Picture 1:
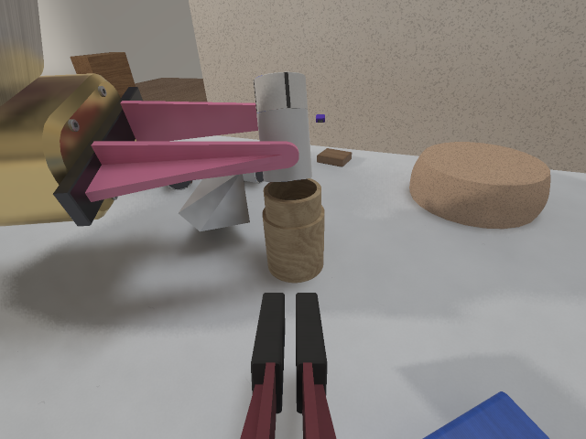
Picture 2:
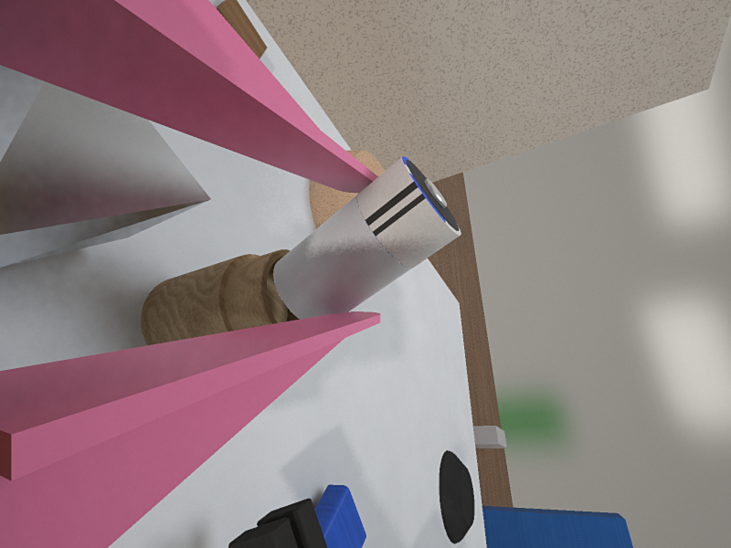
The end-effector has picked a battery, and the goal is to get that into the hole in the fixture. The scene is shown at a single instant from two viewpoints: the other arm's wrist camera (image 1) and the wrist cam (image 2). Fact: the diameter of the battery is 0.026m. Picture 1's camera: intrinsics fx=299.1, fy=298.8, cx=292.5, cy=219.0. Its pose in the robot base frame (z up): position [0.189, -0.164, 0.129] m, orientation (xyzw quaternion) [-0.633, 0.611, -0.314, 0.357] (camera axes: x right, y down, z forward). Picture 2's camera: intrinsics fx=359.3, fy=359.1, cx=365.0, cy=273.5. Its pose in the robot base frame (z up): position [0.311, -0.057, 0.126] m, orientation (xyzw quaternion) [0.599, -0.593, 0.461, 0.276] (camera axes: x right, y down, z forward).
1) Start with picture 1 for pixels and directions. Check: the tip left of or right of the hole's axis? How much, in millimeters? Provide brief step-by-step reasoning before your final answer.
Tip at [288, 179], hole at [292, 188]
Gap along the axis ≈ 5.6 mm
Pushed straight in, it lands at [288, 188]
Its miss has a component of 3.8 px left
Scale that way ≈ 1.84 px/mm
Offset = 3.8 / 1.84 = 2.1 mm
=> 2.1 mm left

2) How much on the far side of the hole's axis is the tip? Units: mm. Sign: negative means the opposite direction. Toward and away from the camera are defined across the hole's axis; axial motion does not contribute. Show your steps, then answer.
Picture 1: tip at [288, 179], hole at [292, 188]
Picture 2: tip at [304, 292], hole at [295, 295]
Let g be the gap along the axis, d the offset away from picture 1's camera, and s the offset to the right in picture 1
s ≈ -2.1 mm
In picture 1 it looks 4.9 mm out along the axis: 0.89 g + 0.46 d = 4.9
In picture 2 it looks -0.2 mm across the axis (down is positive): -0.99 d + 0.15 s = -0.2
Solving: g = 5.6 mm, d = -0.1 mm
=> -0.1

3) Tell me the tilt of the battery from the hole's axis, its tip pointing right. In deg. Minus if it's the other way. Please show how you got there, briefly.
Tip at [288, 179]
50 mm back along its center line: [279, 78]
If it were straight, that would be at [282, 76]
The difference has a component of 3.9 px left
At about 2.13 px/mm, that's 3.9 / 2.13 = 1.8 mm
Its tail end leans asin(1.8 / 50) = 2° that way, so its tip points right
=> 2

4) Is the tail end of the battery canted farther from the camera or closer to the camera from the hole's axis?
Farther

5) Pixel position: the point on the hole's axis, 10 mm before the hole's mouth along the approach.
[291, 171]

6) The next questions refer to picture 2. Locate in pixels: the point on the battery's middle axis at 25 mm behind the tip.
[363, 248]

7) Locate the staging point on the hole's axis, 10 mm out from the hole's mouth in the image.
[319, 289]

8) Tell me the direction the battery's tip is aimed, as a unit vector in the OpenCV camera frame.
[-0.75, 0.54, 0.38]

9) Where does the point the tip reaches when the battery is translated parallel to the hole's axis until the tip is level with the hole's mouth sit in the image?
[291, 295]

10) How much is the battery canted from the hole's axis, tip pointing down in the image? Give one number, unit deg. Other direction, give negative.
20

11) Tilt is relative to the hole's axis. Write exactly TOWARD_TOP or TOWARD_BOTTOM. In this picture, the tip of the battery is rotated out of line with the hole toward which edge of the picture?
TOWARD_BOTTOM

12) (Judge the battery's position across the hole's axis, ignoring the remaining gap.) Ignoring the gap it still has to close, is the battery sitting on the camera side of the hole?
Yes
